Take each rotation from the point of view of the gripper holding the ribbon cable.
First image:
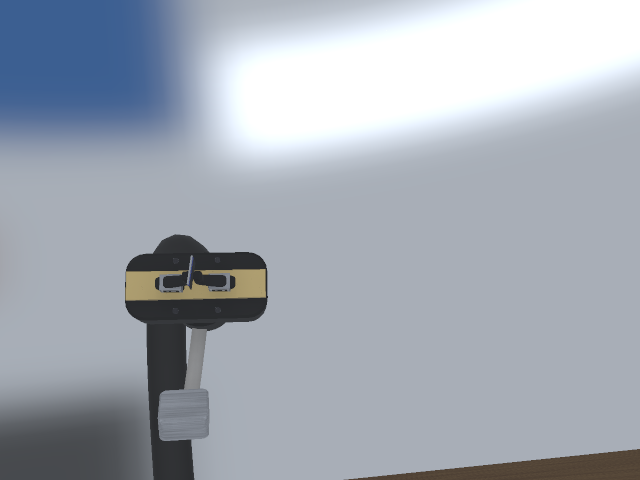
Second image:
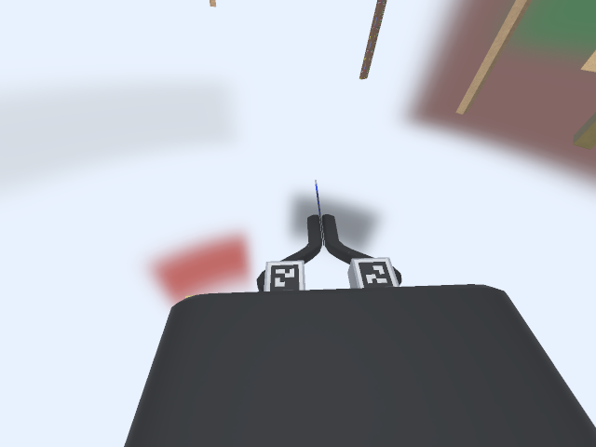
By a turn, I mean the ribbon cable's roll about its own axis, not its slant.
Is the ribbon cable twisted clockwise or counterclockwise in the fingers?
Counterclockwise
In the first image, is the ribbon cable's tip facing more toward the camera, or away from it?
Toward
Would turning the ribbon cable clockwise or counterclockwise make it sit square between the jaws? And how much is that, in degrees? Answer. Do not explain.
Clockwise, 8.1 deg
